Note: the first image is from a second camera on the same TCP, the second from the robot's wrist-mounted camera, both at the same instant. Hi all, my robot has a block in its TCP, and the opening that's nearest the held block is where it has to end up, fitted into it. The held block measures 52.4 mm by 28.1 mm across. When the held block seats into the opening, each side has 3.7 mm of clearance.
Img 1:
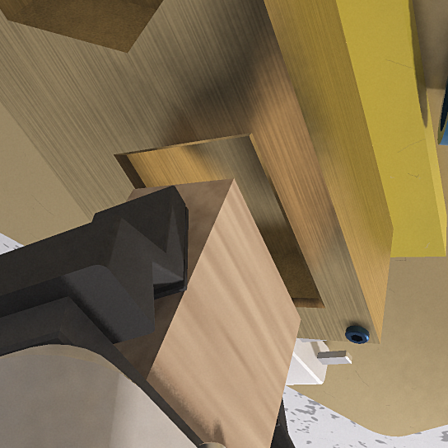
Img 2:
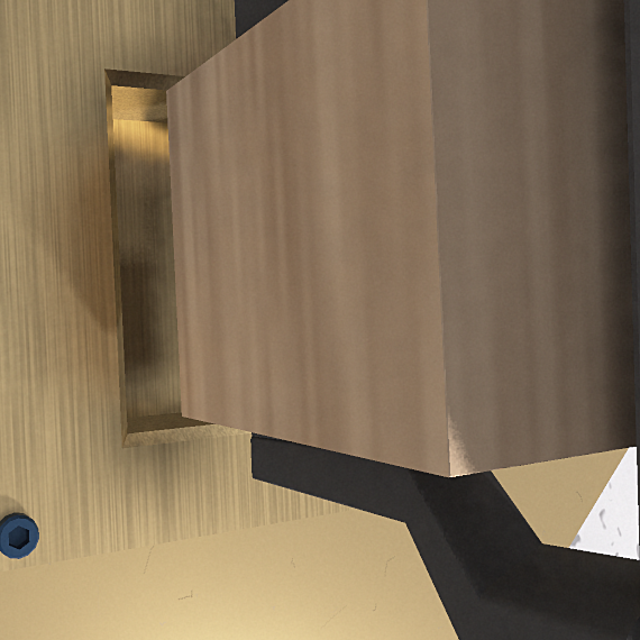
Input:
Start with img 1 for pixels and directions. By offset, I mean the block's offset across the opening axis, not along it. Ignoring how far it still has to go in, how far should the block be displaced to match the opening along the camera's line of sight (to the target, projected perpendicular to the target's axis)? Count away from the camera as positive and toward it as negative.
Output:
+0.8 mm

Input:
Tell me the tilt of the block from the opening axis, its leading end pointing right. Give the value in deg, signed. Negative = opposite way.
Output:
0.1

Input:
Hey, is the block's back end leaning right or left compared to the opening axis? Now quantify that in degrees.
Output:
Left, 0.1°

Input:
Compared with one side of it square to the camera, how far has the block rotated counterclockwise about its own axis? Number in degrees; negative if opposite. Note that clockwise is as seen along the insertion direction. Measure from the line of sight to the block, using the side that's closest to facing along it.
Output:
36.0

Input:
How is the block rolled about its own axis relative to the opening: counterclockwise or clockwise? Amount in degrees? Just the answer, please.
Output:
0.0°

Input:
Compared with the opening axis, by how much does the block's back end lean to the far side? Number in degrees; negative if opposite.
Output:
-0.1
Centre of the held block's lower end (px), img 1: x=222, y=257
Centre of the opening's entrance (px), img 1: x=225, y=235
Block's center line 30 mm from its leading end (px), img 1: x=182, y=358
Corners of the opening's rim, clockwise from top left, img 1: x=123, y=159, x=246, y=141, x=317, y=303, x=211, y=300
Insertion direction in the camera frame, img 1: [0.33, -0.70, 0.63]
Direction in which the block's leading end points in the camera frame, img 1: [0.33, -0.70, 0.64]
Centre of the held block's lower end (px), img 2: x=248, y=253
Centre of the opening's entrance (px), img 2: x=215, y=257
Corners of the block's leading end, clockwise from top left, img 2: x=166, y=91, x=309, y=103, x=323, y=401, x=181, y=416
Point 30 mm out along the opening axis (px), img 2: x=330, y=234
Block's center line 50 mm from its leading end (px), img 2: x=532, y=195
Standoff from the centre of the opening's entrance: 7.9 mm
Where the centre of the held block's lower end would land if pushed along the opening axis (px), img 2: x=223, y=257
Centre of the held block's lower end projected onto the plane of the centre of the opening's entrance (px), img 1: x=230, y=235

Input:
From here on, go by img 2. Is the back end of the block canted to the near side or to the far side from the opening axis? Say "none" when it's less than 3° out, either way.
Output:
none
